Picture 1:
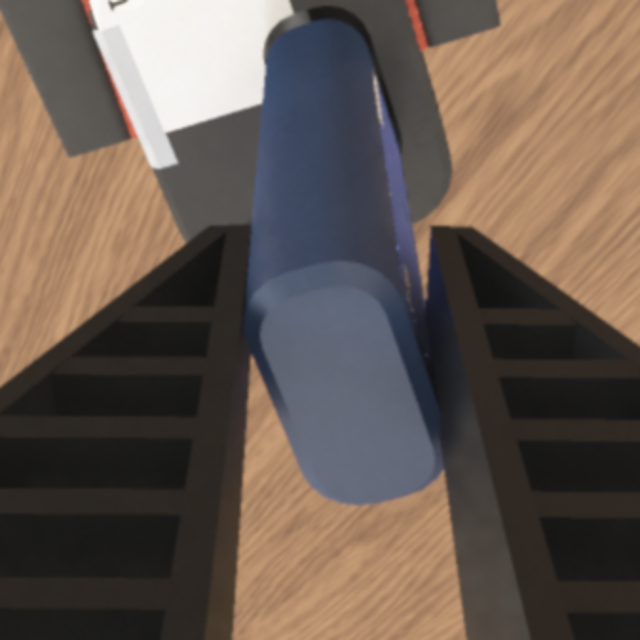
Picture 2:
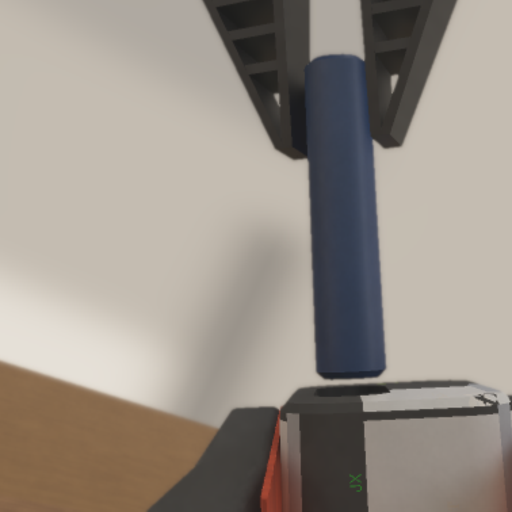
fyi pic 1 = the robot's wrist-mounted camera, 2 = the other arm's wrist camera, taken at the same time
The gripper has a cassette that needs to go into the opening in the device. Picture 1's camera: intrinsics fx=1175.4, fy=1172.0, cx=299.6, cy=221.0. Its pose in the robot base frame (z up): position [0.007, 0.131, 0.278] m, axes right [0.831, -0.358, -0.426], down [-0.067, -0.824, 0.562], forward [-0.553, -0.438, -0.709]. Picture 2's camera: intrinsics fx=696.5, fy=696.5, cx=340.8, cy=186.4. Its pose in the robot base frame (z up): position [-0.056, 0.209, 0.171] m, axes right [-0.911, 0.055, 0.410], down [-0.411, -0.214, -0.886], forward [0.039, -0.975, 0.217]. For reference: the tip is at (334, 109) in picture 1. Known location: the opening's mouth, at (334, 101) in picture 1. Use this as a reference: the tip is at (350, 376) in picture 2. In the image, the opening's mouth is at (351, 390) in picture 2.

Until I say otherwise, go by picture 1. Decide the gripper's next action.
It's lined up and straight, so slide it straight in.
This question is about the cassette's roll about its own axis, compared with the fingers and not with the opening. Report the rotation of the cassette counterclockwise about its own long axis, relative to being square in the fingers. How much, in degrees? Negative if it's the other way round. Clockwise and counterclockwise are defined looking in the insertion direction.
18
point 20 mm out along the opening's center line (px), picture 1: (337, 172)
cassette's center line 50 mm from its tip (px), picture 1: (347, 343)
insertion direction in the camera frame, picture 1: [0.01, -0.47, 0.88]
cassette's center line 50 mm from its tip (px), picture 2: (338, 112)
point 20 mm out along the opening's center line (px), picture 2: (346, 278)
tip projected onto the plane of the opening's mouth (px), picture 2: (351, 390)
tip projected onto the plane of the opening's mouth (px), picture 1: (333, 101)
